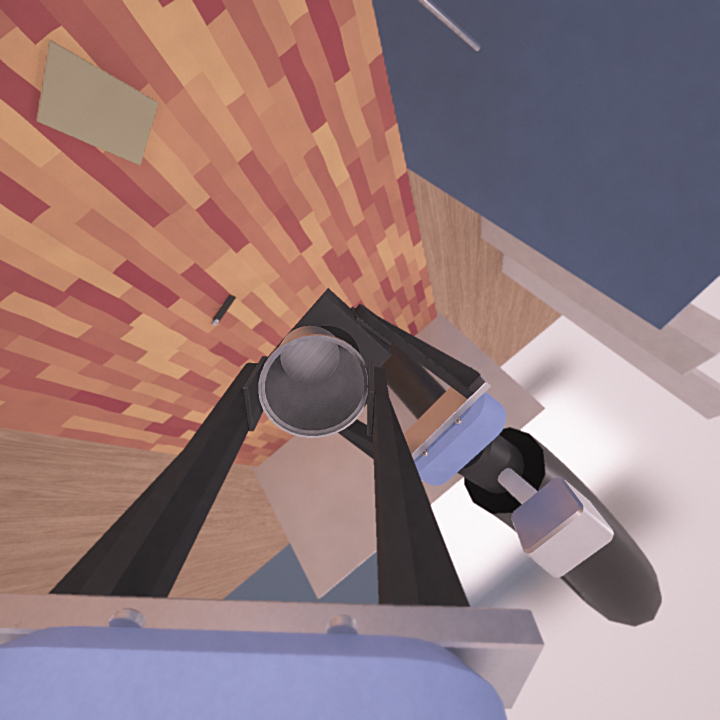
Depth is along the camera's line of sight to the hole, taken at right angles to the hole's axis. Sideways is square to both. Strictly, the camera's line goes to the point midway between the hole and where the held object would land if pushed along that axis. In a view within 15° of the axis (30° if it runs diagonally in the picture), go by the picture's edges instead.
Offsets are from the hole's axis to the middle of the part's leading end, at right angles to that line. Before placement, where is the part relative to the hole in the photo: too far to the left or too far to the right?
It's too far to the left.

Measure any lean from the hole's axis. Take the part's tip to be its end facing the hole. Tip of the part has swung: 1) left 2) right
1
